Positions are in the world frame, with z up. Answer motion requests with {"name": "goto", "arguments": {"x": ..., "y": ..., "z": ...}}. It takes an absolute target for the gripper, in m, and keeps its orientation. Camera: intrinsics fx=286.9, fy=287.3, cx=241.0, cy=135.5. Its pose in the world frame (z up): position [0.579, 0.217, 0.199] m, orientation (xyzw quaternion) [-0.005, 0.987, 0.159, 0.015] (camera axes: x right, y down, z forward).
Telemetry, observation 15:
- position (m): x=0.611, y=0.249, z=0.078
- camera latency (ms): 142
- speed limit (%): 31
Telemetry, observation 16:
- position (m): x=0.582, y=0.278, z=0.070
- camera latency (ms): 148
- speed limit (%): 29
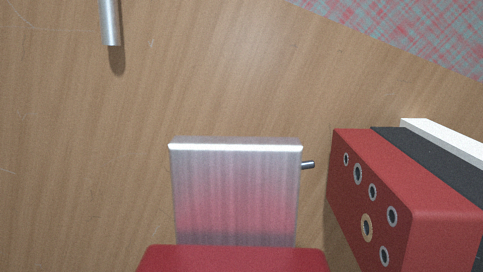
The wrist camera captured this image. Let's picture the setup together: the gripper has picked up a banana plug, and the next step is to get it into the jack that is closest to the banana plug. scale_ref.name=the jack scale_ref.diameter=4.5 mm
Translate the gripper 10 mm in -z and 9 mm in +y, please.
{"name": "goto", "arguments": {"x": 0.582, "y": 0.287, "z": 0.060}}

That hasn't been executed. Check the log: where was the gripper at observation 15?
x=0.611, y=0.249, z=0.078

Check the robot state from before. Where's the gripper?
x=0.582, y=0.278, z=0.070
